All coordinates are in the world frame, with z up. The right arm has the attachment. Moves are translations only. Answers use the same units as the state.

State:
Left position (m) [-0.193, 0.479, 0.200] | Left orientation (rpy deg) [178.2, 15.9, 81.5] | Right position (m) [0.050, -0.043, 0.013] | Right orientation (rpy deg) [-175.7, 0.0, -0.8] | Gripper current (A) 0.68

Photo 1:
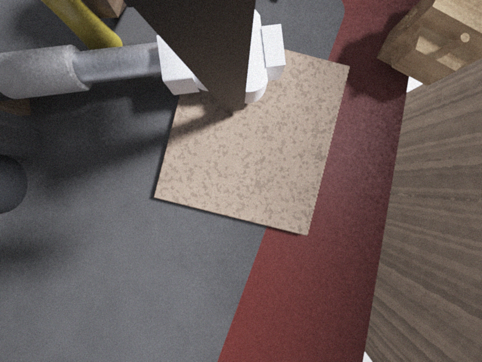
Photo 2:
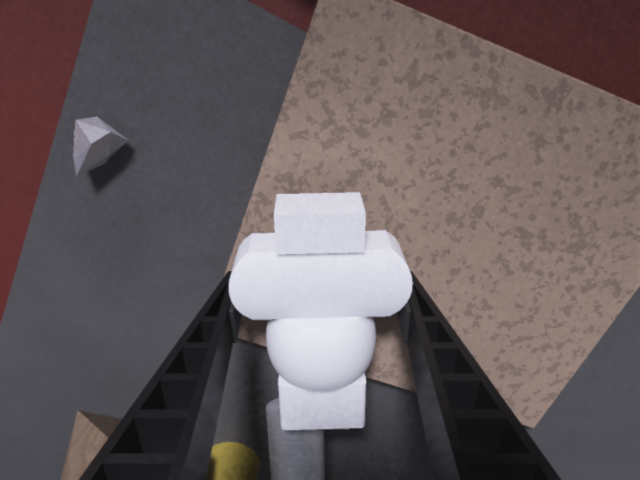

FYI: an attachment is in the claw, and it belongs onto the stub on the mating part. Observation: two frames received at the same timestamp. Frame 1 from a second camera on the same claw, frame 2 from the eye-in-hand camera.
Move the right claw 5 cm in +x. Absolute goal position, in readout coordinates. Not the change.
[0.100, -0.043, 0.013]
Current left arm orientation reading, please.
[178.2, 15.9, 81.5]
